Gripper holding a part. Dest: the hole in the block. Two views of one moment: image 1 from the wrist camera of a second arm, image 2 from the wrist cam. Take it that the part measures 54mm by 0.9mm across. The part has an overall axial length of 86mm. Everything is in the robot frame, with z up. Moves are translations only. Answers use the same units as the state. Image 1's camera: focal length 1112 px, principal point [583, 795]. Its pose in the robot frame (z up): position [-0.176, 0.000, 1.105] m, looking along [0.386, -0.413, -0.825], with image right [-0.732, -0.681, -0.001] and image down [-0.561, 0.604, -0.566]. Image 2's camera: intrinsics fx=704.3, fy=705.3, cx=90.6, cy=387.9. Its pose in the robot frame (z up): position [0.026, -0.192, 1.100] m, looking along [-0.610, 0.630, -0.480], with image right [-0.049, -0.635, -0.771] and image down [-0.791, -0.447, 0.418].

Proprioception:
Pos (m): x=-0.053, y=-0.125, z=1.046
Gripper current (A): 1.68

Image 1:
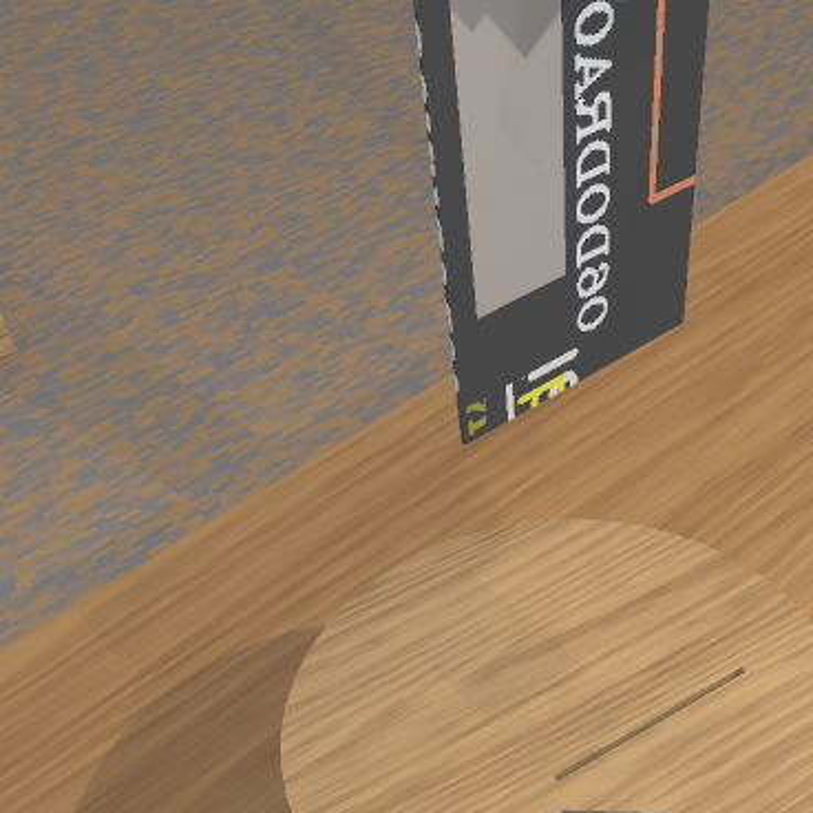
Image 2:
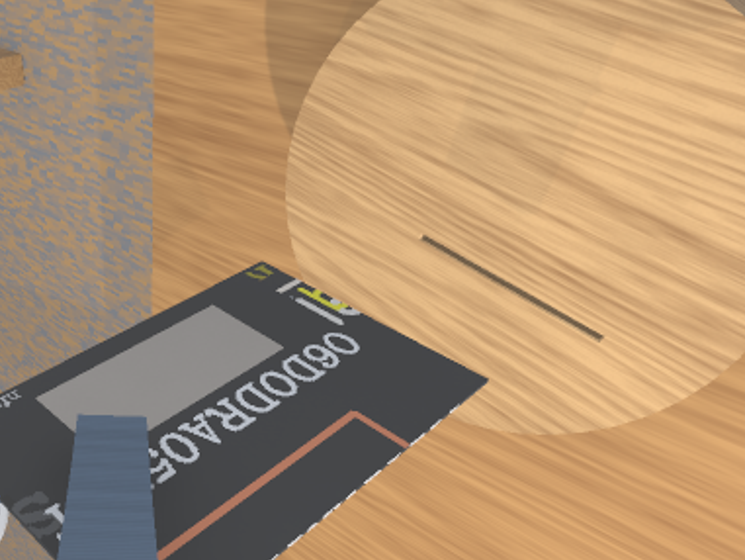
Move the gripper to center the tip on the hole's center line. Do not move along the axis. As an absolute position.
x=-0.077, y=-0.124, z=1.046
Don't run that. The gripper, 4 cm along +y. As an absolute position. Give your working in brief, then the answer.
Now at x=-0.053, y=-0.125, z=1.046
Move by x=0.000, y=0.040, z=0.000
x: -0.053 + 0.000 = -0.053
y: -0.125 + 0.040 = -0.085
z: 1.046 + 0.000 = 1.046
=> x=-0.053, y=-0.085, z=1.046
